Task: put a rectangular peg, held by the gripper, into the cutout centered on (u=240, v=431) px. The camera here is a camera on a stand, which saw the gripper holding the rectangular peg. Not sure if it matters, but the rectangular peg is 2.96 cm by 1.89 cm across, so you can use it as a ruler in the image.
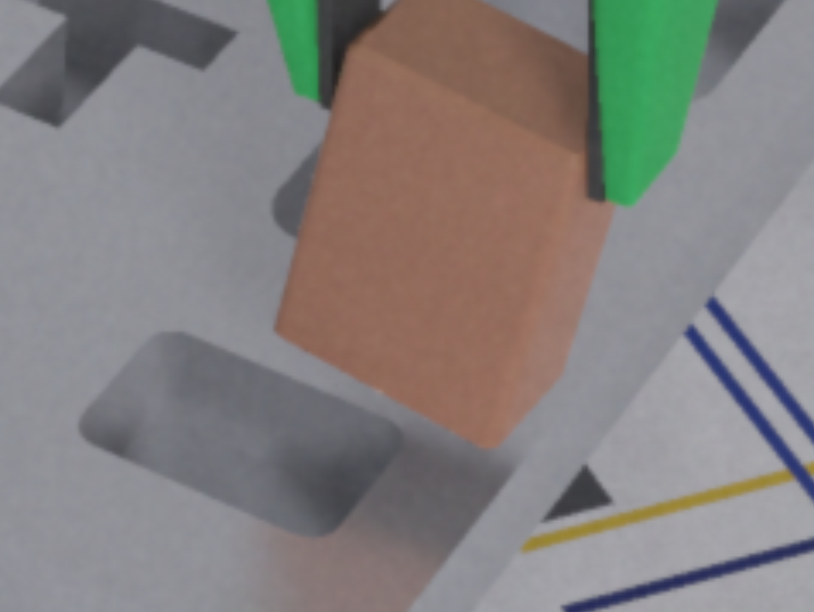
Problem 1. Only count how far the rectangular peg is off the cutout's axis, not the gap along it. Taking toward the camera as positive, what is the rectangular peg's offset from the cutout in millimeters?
-6 mm
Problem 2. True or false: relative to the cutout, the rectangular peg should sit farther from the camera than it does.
False
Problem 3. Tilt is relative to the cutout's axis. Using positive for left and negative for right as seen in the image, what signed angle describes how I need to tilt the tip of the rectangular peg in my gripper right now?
-7°
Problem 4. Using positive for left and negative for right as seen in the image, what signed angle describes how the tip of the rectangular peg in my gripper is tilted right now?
7°
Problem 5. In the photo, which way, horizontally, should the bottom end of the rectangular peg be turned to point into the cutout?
Right
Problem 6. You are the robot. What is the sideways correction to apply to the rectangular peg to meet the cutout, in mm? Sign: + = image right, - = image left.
-19 mm
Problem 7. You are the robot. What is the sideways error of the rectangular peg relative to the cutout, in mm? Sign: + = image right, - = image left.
+19 mm
